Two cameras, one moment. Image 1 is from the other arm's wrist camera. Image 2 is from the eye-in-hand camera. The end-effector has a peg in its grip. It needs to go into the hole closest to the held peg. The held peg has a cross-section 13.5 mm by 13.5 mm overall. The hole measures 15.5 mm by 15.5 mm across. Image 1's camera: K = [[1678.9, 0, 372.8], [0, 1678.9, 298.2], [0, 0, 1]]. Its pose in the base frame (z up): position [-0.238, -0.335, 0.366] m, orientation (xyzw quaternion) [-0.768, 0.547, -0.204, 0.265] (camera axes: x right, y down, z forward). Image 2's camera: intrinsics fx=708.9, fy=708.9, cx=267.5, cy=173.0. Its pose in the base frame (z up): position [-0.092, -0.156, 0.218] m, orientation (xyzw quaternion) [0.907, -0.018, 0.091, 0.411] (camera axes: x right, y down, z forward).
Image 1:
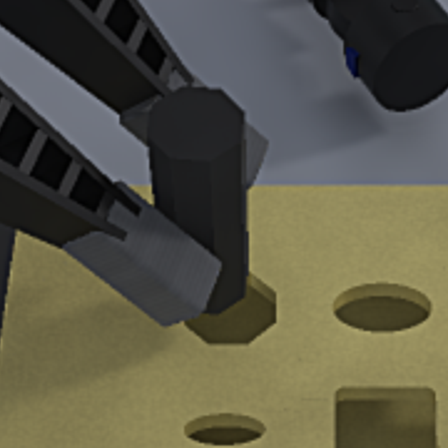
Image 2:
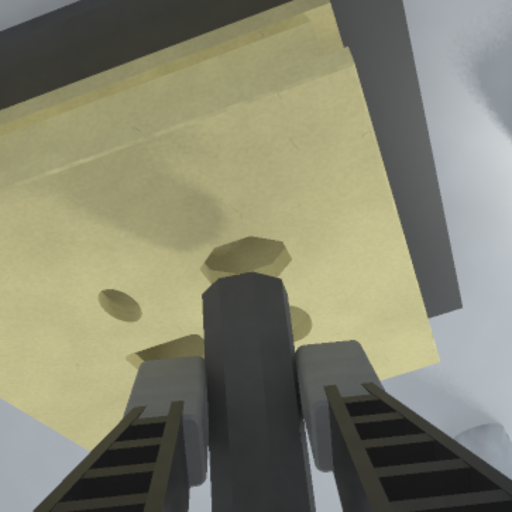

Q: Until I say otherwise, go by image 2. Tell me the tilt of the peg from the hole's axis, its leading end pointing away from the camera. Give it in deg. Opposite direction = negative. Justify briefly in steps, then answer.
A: If it were straight, the peg would be seen about 59° from end-on
It's seen about 61° from end-on
Its tail end leans 61 - 59 = 2° farther from the camera, so its leading end points closer to the camera
Answer: -2
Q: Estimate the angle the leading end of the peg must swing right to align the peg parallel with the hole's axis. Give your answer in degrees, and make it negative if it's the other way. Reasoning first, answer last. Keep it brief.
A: Leading end at [245, 294]
30 mm back along its center line: [262, 482]
If it were straight, that would be at [279, 476]
The difference has a component of 18.2 px left
At about 7.14 px/mm, that's 18.2 / 7.14 = 2.5 mm
Its tail end leans asin(2.5 / 30) = 5° that way, so its leading end points right
Answer: -5
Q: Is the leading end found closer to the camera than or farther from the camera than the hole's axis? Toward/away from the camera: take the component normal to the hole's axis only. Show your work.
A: Image 2: leading end at [245, 294], hole at [246, 264]
Image 1: leading end at [206, 279], hole at [229, 307]
Let g be the gap along the axis, d the offset away from image 2's camera, and s the offset to the right in image 2
s ≈ -1.2 mm
In image 2 it looks 4.8 mm out along the axis: 0.83 g + 0.55 d = 4.8
In image 1 it looks -3.5 mm across the axis (right is positive): 0.95 d + 0.3 s = -3.5
Solving: g = 8.0 mm, d = -3.3 mm
Answer: closer
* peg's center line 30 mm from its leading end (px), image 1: [198, 164]
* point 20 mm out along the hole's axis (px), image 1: [224, 228]
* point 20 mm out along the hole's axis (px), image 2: [266, 367]
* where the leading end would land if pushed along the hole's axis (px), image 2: [238, 255]
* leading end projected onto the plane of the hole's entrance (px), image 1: [208, 309]
